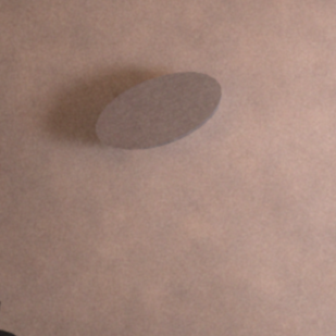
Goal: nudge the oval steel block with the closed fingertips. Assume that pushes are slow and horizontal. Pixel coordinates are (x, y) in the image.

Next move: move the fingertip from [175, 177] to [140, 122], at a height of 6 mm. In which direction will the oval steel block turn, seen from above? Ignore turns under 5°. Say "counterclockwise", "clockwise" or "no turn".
clockwise
